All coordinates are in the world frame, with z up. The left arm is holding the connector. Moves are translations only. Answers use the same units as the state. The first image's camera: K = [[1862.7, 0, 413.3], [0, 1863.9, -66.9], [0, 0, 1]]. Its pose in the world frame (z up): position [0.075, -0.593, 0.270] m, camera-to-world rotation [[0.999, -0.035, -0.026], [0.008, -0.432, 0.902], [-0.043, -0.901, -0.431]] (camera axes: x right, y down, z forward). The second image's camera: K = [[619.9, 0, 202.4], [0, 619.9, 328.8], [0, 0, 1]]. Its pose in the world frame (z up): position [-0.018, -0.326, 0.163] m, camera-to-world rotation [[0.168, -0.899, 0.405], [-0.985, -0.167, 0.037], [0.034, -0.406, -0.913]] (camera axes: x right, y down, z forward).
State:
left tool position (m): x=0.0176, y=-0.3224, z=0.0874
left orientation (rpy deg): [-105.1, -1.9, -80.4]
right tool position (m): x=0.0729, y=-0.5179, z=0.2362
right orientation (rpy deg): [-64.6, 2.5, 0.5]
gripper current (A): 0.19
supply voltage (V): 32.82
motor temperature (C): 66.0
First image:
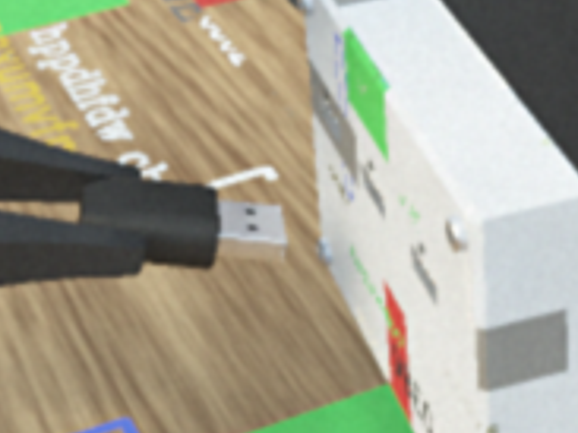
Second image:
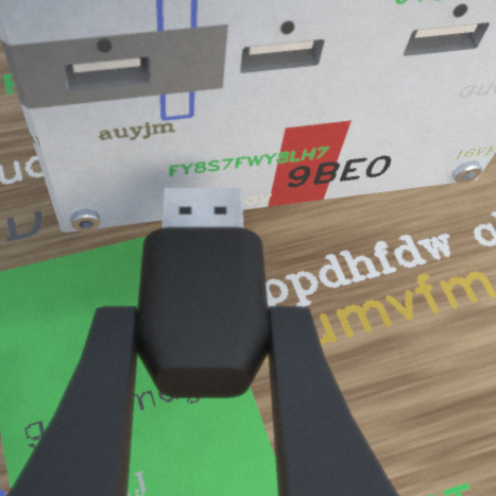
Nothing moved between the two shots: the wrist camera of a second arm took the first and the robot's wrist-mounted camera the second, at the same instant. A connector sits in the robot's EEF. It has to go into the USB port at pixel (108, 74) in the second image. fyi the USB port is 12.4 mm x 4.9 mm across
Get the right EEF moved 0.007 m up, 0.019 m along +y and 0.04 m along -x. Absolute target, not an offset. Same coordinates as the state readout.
x=0.0329, y=-0.4989, z=0.2432
